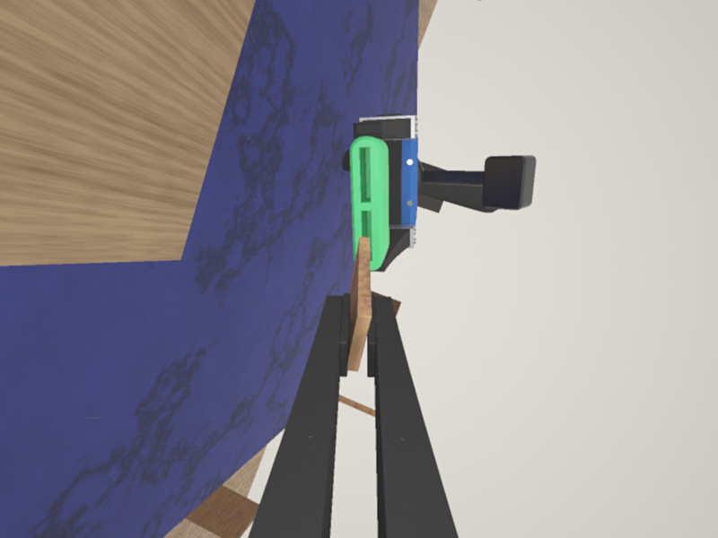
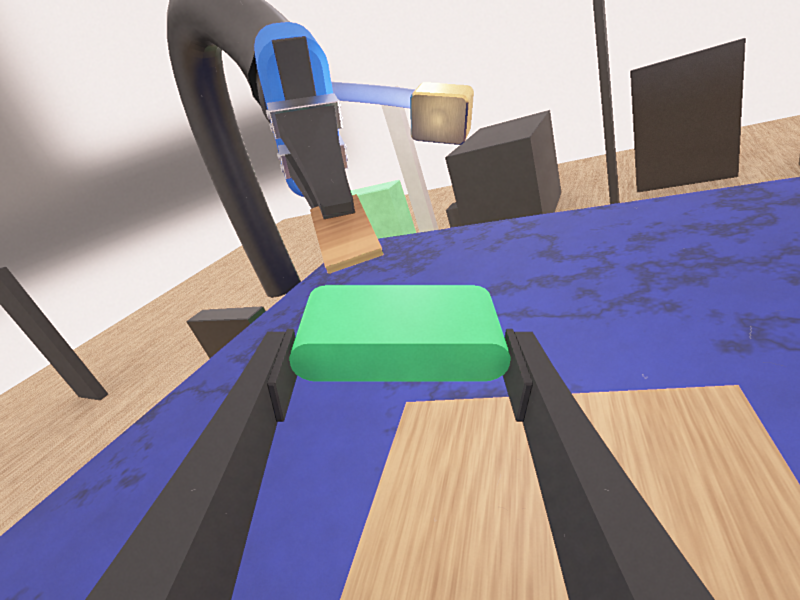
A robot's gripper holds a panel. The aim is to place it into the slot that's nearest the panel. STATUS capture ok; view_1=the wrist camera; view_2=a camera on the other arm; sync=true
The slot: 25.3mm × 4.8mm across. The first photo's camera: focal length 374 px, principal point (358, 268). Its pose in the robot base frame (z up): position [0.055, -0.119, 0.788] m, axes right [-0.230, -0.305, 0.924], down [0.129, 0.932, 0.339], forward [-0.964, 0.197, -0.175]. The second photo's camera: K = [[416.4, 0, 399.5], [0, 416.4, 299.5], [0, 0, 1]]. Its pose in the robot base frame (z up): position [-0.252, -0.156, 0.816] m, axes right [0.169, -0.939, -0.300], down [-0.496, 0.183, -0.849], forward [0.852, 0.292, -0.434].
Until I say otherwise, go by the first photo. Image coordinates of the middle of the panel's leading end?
(359, 261)
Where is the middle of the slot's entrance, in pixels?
(366, 236)
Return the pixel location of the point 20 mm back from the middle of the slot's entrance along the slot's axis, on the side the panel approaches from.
(359, 246)
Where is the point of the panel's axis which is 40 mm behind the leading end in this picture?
(358, 326)
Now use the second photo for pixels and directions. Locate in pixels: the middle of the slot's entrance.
(360, 302)
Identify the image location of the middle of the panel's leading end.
(354, 260)
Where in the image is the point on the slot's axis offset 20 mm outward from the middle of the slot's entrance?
(364, 274)
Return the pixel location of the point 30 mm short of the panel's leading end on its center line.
(341, 224)
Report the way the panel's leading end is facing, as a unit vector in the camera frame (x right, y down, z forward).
[0.29, 0.64, -0.71]
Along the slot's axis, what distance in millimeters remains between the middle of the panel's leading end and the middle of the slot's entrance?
29.0 mm
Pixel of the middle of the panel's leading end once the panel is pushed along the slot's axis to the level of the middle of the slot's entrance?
(347, 299)
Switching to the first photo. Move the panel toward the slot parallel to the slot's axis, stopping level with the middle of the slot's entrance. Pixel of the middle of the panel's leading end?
(369, 245)
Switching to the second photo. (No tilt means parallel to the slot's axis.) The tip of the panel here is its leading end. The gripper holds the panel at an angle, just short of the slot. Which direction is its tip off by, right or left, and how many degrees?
Right, 18 degrees
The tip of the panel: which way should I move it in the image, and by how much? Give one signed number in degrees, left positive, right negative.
18°
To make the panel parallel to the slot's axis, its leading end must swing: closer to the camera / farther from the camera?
Closer
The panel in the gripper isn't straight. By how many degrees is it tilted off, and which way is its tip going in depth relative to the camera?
5°, tip away from the camera
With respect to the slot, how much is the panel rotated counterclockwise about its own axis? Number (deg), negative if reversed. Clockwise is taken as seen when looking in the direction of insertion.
-13
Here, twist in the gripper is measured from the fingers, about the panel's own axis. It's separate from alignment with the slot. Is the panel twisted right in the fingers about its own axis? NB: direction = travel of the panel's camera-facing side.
No
